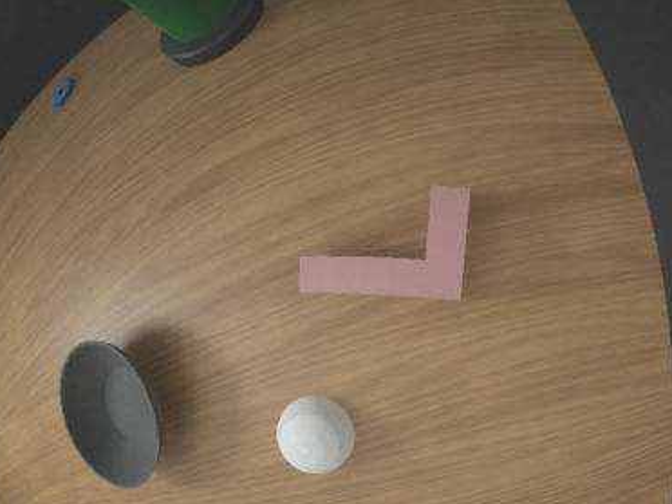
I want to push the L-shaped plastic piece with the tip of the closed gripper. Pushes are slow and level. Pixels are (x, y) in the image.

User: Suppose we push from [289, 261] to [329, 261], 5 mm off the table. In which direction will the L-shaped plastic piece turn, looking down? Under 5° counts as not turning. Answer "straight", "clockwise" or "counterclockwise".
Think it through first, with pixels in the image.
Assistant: In the image, it goes mostly right.
The center of mass is at [402, 260].
The push's line passes through the center of mass.
Pushing right, through the center of mass, slides it with almost no turn.
Answer: straight
